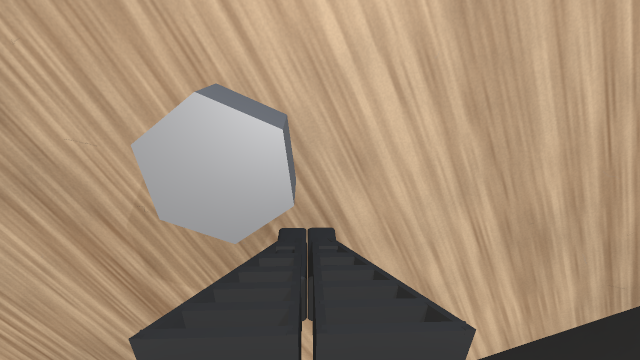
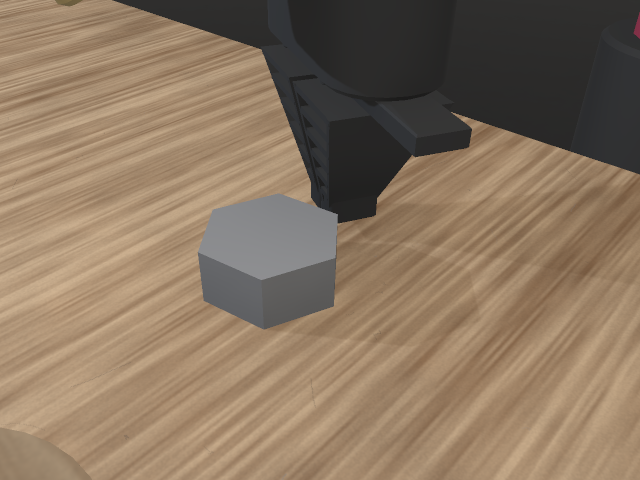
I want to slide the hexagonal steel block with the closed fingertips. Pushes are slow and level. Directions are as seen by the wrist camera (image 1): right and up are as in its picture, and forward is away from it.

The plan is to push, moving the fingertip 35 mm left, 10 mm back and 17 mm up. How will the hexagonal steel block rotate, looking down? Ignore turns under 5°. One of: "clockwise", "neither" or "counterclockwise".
clockwise

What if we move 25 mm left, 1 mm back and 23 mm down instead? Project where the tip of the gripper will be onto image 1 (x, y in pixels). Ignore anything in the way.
(240, 310)

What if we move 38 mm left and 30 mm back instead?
(162, 272)
